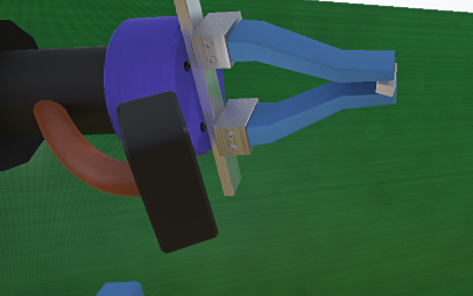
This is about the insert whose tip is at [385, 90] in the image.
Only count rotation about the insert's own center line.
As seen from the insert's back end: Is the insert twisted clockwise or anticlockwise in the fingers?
Anticlockwise
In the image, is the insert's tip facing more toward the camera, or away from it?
Toward
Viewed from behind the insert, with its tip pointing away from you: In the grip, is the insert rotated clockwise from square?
No
